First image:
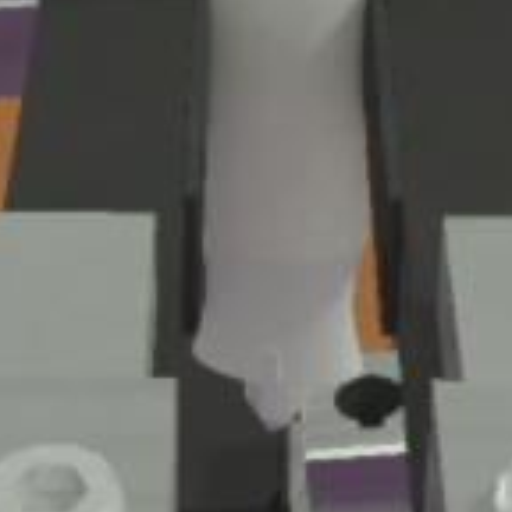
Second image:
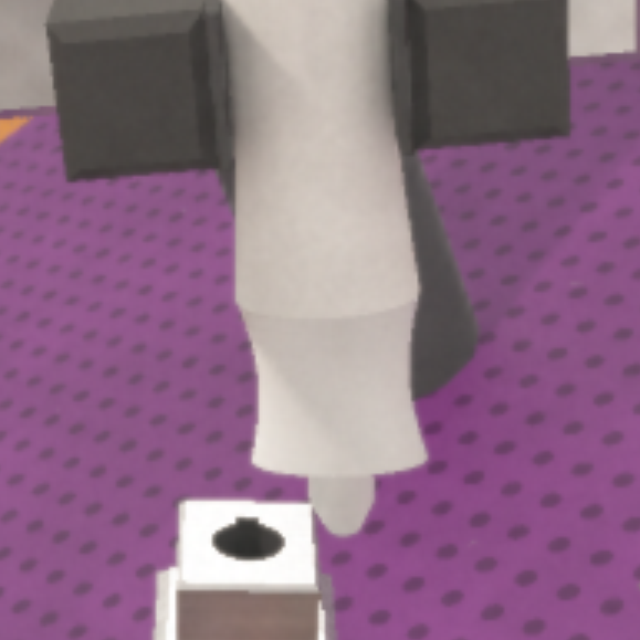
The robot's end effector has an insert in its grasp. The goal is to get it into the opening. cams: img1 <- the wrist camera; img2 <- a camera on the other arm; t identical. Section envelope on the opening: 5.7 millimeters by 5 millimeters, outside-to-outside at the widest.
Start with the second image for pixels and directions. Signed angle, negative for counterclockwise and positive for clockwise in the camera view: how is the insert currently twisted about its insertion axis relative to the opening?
9.7°
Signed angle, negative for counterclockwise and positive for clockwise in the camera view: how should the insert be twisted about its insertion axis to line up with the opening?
-9.7°
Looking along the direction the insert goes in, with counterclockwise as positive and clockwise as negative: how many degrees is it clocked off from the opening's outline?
-9.7°
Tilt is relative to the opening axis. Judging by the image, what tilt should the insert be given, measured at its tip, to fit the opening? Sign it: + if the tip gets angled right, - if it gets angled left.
-6.8°
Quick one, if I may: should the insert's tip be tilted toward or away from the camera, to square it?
Away
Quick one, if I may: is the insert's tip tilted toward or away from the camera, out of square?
Toward
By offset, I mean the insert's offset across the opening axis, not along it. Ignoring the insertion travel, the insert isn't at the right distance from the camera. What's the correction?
Bring it closer to the camera.
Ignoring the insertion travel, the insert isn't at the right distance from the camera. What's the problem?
It's too far from the camera.
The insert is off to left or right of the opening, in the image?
Right
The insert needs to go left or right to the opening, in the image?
Left
